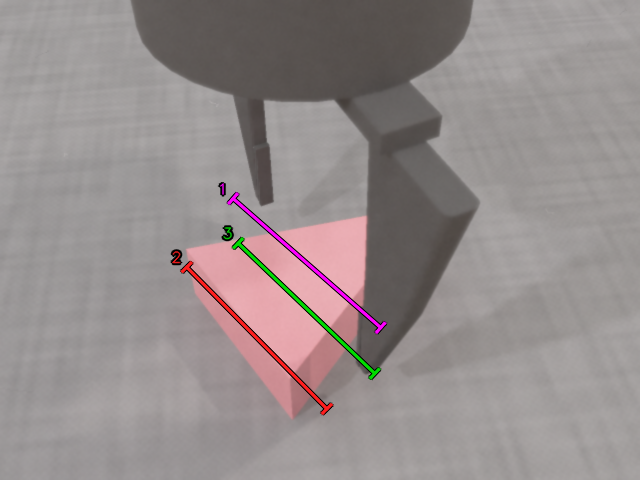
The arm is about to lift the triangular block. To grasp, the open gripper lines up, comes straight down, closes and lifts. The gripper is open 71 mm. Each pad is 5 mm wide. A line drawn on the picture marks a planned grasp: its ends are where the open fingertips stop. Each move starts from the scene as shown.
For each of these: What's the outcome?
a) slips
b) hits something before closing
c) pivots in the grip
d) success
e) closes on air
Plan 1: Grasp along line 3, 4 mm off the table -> d
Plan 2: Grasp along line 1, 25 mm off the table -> e
